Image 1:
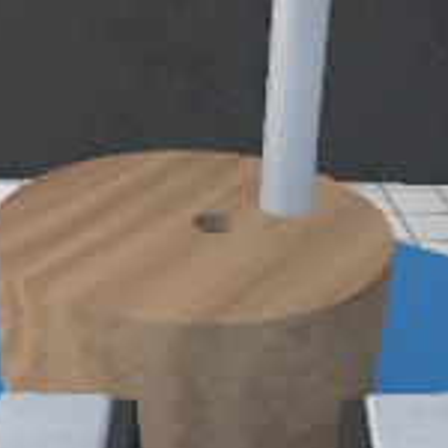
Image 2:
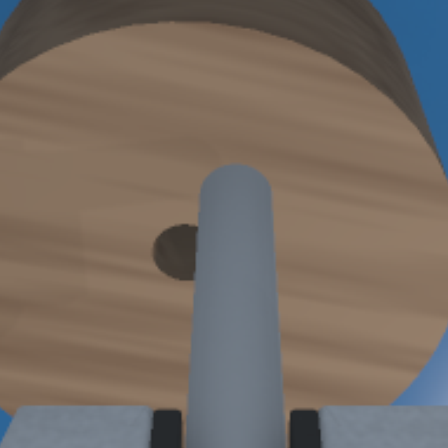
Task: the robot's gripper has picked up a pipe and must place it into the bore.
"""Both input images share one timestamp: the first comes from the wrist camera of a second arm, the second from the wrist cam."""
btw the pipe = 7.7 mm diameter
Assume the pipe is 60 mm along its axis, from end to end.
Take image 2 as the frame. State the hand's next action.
Shift the pipe 0.0053 m left and 0.0126 m to the far side. Then guide it straight in.
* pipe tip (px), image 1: (285, 206)
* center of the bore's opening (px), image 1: (217, 223)
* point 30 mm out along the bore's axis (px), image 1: (226, 41)
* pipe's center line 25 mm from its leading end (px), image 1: (298, 42)
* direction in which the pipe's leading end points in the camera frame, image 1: [-0.05, 0.89, 0.46]
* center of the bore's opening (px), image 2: (186, 253)
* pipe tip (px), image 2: (235, 195)
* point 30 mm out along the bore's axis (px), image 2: (173, 428)
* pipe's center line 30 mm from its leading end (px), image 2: (235, 381)
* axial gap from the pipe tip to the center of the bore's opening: 0.0075 m
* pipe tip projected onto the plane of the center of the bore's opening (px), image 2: (235, 162)
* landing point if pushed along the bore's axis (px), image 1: (281, 251)
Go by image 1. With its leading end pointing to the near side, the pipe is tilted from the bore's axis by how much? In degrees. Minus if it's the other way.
0.0
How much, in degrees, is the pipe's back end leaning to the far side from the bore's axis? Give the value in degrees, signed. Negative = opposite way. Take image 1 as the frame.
0.0
